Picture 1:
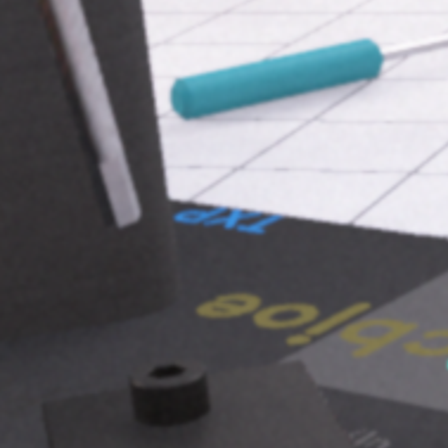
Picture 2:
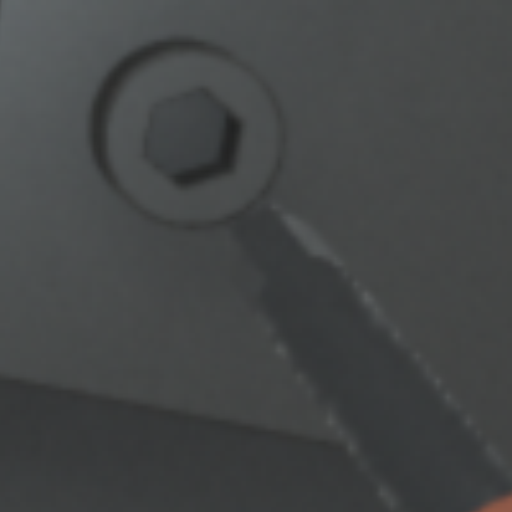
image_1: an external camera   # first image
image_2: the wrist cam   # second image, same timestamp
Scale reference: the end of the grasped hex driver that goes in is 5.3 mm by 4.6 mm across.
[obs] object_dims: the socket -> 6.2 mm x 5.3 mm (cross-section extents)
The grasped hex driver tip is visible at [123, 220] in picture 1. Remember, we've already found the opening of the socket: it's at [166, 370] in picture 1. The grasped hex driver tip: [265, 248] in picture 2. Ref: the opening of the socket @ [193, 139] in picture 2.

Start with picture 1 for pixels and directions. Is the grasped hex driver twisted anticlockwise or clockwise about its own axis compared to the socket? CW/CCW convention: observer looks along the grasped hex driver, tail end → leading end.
anticlockwise
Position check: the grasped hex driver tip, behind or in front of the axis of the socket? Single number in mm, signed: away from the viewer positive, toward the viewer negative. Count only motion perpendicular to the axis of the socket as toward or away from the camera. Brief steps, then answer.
Leading end at [123, 220], socket at [166, 370]
Gap along the axis ≈ 23.6 mm
Pushed straight in, it lands at [146, 378]
Its miss has a component of 4.5 px toward the viewer
Scale that way ≈ 2.43 px/mm
Offset = 4.5 / 2.43 = 1.9 mm
=> -1.9
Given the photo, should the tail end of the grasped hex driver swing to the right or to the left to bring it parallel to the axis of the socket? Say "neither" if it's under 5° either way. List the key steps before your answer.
Leading end at [123, 220]
20 mm back along its center line: [83, 87]
If it were straight, that would be at [102, 78]
The difference has a component of 20.2 px to the left
At about 7.54 px/mm, that's 20.2 / 7.54 = 2.7 mm
Its tail end leans asin(2.7 / 20) = 8° that way, so its leading end points to the right
=> right
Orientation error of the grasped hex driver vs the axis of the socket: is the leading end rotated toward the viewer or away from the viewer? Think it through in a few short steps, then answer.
If it were straight, the grasped hex driver would be seen about 74° from end-on
It's seen about 67° from end-on
Its tail end leans 74 - 67 = 7° toward the viewer, so its leading end points away from the viewer
=> away
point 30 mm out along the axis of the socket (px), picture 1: [138, 170]
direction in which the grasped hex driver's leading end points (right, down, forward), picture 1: [0.18, 0.83, 0.53]
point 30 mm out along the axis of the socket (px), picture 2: [266, 200]
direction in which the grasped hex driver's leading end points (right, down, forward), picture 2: [0.01, -0.22, 0.98]
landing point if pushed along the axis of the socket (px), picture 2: [208, 195]
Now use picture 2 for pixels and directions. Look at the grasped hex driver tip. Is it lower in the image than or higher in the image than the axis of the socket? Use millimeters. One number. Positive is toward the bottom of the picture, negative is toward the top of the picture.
3.5
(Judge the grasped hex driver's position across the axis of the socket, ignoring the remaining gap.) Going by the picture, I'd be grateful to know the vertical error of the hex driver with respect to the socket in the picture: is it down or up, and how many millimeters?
Down, 3.5 mm
